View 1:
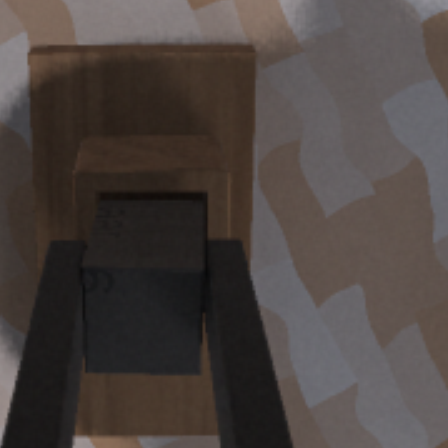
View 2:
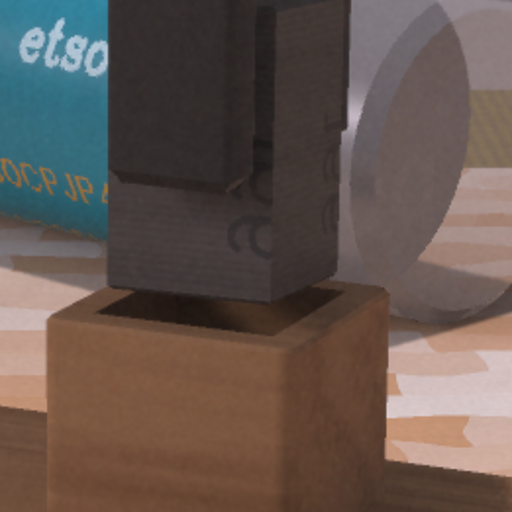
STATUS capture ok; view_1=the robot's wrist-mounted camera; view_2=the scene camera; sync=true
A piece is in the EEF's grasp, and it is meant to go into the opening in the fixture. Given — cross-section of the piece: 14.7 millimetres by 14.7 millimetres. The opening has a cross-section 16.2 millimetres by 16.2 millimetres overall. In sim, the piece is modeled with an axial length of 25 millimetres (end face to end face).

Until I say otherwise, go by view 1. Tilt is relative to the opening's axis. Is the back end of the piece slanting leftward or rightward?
It slants leftward.
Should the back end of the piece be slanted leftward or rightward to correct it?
It should be slanted rightward.
